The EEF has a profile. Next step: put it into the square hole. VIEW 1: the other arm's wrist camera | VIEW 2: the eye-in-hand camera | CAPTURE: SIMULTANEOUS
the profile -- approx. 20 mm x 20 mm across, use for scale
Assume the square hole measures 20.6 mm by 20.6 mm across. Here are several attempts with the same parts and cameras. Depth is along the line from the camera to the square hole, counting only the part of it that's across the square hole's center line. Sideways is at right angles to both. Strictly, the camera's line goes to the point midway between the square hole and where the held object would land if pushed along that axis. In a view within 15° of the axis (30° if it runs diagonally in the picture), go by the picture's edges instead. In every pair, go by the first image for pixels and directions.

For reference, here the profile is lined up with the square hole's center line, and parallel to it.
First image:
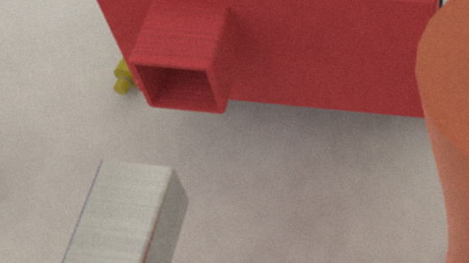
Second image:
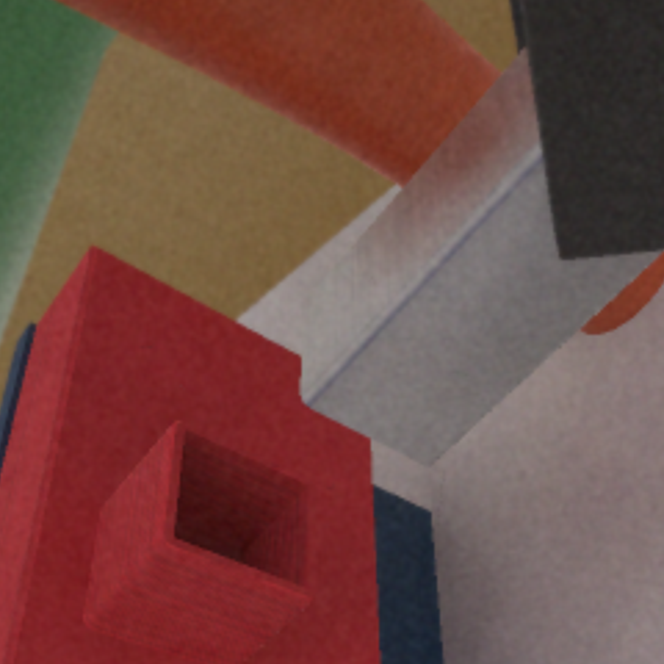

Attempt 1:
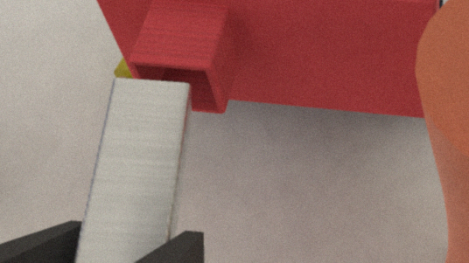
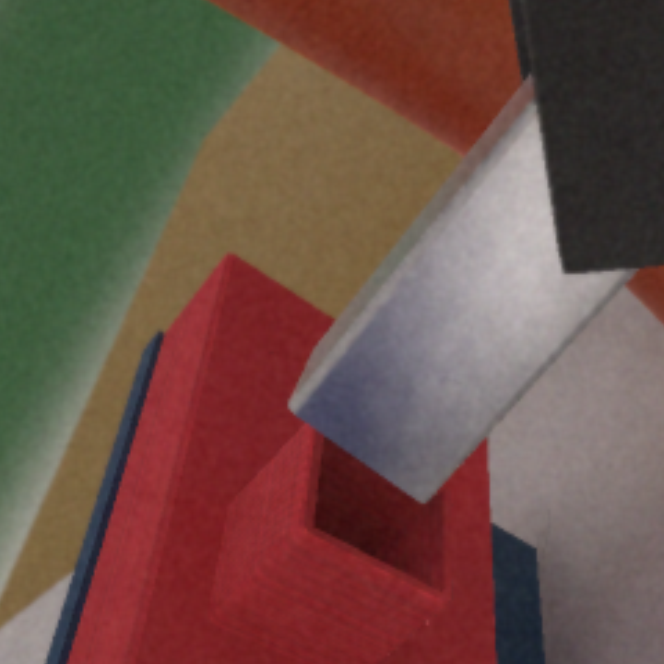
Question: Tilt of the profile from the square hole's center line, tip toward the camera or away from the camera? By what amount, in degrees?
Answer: away, 4°
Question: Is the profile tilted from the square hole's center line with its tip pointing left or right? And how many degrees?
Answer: left, 8°
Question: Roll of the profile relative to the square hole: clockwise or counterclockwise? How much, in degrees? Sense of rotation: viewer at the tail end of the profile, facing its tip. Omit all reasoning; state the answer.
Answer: clockwise, 12°
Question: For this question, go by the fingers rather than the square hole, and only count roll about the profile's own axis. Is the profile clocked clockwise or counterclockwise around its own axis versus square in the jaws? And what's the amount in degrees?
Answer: clockwise, 18°
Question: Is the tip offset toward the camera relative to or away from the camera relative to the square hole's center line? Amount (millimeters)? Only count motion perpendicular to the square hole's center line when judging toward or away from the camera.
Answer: toward, 9.3 mm
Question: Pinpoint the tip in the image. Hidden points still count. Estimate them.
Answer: (153, 101)
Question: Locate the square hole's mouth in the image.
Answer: (177, 88)
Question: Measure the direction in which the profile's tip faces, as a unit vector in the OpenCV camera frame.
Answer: [-0.02, -0.78, 0.63]

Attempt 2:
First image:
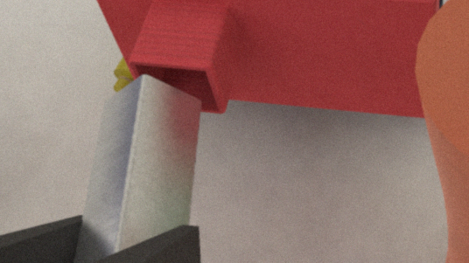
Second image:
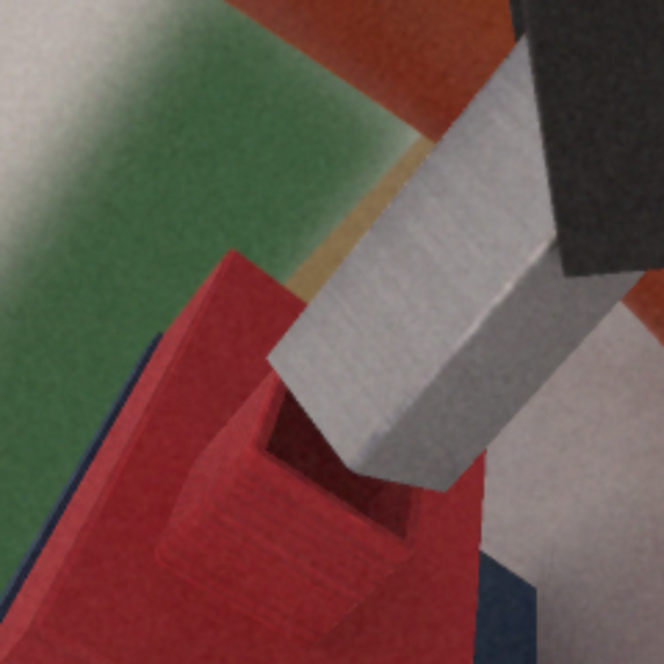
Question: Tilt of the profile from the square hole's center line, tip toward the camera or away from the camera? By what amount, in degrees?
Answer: away, 4°
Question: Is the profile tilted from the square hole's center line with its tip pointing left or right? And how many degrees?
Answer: left, 10°
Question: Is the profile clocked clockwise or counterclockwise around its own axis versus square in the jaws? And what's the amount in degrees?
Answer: counterclockwise, 27°
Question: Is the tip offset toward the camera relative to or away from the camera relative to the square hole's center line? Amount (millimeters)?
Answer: toward, 0.4 mm
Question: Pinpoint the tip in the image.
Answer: (153, 102)
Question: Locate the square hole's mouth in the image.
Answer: (177, 88)
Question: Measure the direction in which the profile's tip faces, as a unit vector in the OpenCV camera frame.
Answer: [-0.04, -0.78, 0.63]

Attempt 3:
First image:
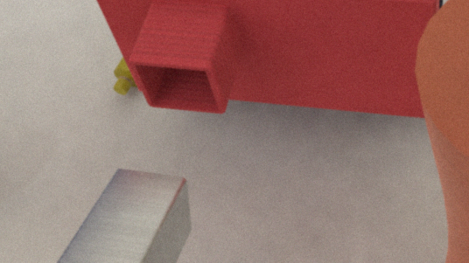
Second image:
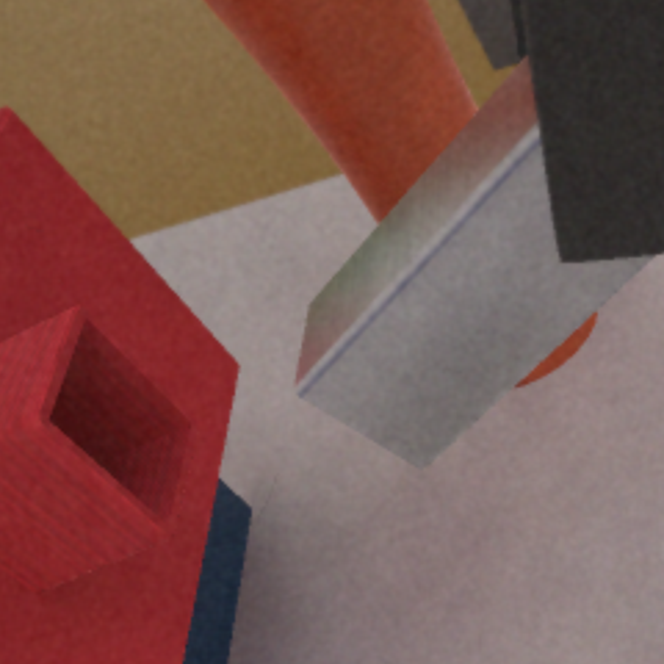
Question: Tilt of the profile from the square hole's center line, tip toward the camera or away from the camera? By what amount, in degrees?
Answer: away, 21°
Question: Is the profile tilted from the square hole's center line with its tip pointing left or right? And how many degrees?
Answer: right, 8°
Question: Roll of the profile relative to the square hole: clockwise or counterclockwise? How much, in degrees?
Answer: clockwise, 2°
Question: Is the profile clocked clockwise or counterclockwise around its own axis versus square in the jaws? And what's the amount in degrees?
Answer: clockwise, 7°
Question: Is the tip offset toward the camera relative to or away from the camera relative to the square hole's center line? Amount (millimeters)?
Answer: away, 8.7 mm
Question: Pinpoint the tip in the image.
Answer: (154, 201)
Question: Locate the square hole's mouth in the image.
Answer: (177, 88)
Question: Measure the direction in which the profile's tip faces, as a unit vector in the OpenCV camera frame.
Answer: [0.15, -0.48, 0.86]
